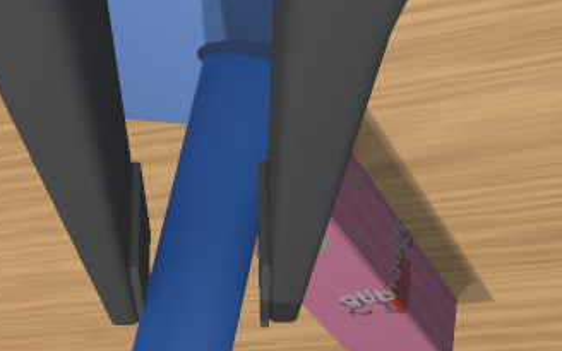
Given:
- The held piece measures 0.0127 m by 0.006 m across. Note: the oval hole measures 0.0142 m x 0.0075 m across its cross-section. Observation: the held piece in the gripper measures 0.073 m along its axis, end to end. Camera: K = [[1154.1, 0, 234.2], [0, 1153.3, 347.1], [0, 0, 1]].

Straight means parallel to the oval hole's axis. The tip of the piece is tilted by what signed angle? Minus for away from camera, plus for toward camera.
+6°
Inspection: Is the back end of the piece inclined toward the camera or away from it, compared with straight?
The back end is inclined 6° away from the camera.
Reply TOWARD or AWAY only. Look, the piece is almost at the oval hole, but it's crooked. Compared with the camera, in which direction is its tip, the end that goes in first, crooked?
TOWARD
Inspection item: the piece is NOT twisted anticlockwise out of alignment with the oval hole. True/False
True
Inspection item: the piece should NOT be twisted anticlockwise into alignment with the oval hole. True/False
False
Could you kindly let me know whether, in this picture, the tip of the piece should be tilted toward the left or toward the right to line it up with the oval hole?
The tip should be tilted toward the left.
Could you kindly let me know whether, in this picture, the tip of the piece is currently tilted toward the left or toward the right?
The tip is tilted toward the right.
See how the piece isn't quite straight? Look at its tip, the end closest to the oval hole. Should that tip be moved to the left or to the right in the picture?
Left
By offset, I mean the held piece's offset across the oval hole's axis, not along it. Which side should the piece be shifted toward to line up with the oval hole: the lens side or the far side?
the far side
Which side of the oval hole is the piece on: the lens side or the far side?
the lens side
